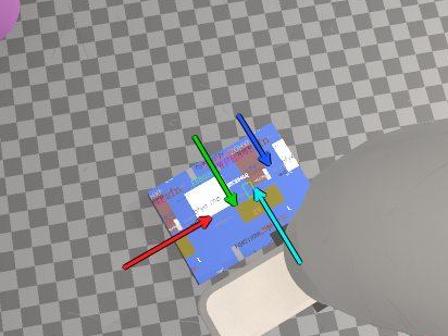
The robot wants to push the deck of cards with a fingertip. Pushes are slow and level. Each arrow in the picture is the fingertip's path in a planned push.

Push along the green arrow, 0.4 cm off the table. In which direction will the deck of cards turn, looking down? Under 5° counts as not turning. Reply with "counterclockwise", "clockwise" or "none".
none
